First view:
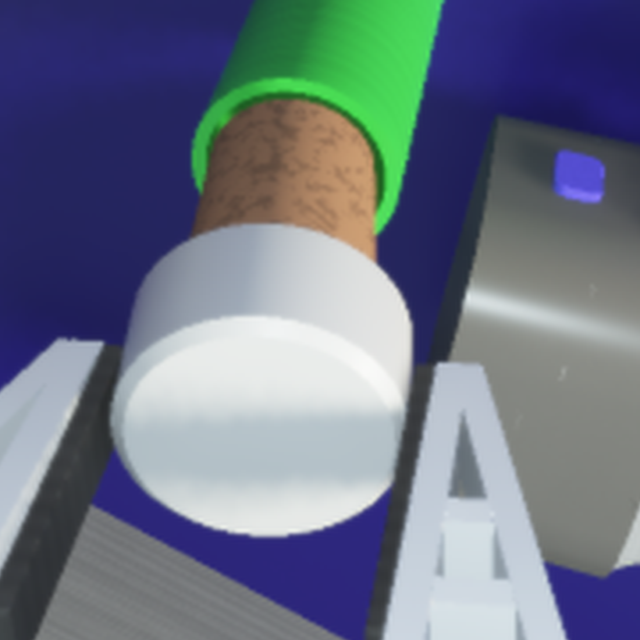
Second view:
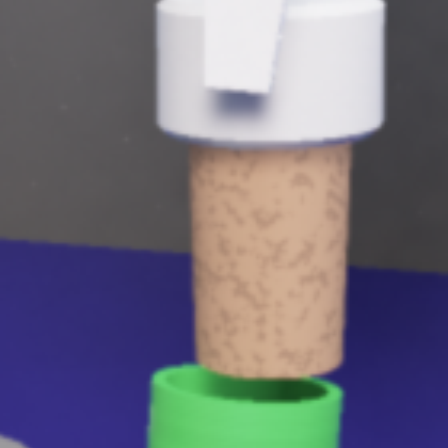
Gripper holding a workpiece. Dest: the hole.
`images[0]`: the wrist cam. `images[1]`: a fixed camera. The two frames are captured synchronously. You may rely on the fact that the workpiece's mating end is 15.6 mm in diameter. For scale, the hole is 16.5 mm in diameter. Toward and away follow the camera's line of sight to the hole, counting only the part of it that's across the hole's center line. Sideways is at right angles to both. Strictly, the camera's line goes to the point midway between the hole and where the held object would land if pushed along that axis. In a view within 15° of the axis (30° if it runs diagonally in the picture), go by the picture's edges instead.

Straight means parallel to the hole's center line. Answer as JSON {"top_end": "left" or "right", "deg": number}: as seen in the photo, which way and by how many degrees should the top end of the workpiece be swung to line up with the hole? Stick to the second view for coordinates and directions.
{"top_end": "right", "deg": 4}
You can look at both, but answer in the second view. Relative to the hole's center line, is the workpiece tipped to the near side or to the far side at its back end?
Near side
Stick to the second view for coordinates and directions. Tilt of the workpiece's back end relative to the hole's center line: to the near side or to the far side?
Near side
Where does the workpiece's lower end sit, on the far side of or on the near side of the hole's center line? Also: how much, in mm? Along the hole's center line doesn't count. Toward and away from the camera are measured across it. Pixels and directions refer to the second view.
0 mm
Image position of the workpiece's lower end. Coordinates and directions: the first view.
(292, 169)
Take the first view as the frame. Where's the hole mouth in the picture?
(296, 172)
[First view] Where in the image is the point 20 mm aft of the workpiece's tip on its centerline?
(277, 304)
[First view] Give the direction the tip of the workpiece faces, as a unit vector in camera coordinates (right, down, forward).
[-0.10, -0.65, 0.76]
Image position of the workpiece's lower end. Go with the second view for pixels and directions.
(268, 358)
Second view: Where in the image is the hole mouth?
(246, 385)
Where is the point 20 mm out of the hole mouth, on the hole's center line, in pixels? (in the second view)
(261, 188)
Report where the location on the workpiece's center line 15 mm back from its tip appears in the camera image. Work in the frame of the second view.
(269, 212)
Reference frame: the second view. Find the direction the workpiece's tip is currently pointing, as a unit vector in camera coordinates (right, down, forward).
[0.02, 0.98, 0.21]
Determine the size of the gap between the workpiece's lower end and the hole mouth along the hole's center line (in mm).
3
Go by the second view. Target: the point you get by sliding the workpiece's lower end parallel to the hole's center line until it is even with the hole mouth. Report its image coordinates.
(266, 387)
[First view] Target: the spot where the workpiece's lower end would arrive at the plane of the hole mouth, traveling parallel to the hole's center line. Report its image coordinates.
(298, 152)
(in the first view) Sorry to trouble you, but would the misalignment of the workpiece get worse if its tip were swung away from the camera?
No
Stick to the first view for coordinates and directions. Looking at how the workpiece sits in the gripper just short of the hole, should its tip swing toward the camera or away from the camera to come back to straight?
Its tip should swing 2° away from the camera.
